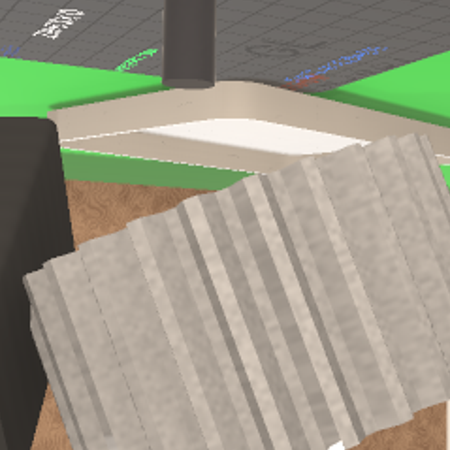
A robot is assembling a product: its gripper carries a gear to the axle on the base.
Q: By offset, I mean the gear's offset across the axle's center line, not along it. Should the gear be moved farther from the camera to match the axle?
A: Yes
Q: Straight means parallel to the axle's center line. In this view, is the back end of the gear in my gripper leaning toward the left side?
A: No
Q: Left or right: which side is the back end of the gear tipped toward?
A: Right
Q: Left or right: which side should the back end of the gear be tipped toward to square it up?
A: Left
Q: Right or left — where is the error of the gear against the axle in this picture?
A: Right
